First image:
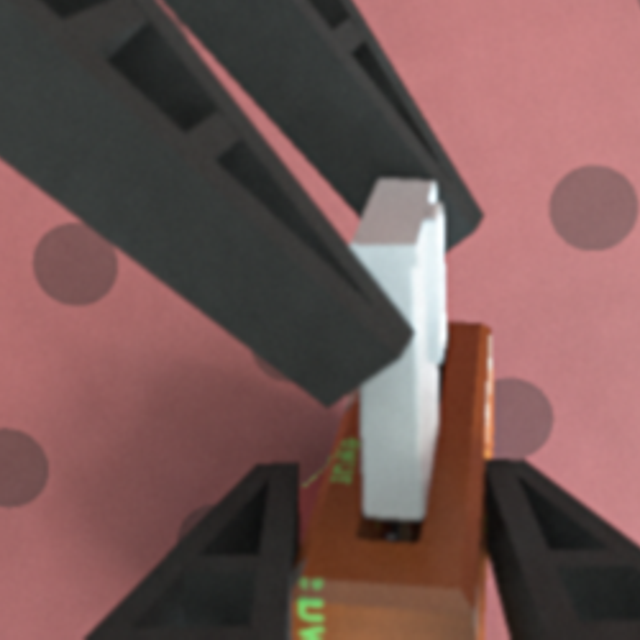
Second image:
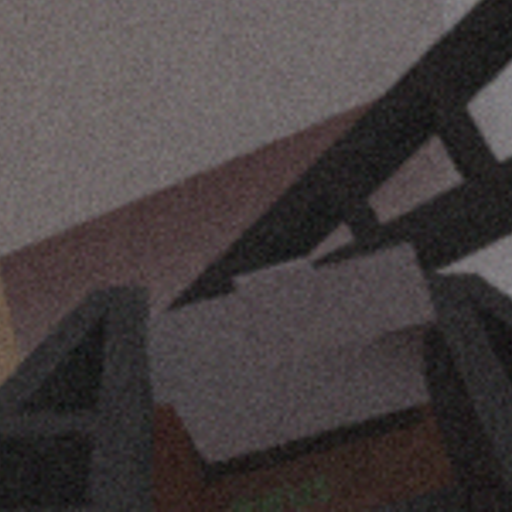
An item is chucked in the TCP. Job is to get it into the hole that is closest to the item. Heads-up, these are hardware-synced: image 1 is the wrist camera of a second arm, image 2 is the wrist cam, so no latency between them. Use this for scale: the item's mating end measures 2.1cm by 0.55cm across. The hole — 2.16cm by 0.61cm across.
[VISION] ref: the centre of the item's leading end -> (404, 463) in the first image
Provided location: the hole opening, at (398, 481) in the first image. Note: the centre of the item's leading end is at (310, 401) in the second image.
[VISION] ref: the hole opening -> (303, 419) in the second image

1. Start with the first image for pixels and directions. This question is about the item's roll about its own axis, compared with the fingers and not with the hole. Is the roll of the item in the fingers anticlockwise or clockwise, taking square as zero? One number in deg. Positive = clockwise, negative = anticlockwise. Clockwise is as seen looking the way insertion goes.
-11
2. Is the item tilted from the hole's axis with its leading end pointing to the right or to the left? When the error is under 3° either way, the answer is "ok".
ok
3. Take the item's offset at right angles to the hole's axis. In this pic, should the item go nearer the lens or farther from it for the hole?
Farther
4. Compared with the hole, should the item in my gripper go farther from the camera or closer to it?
It should go farther from the camera.
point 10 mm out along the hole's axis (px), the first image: (395, 388)
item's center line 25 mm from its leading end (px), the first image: (396, 221)
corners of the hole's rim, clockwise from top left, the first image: (381, 430), (436, 432), (420, 543), (354, 539)
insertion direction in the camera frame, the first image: [0.04, 0.99, 0.13]
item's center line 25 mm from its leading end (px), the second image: (285, 323)
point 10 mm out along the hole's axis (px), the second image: (294, 392)
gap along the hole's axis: 2.5 mm
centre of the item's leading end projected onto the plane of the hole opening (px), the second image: (312, 408)
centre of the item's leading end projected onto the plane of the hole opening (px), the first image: (405, 487)
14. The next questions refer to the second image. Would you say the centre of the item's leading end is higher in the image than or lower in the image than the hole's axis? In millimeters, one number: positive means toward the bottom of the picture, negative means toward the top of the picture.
-0.9
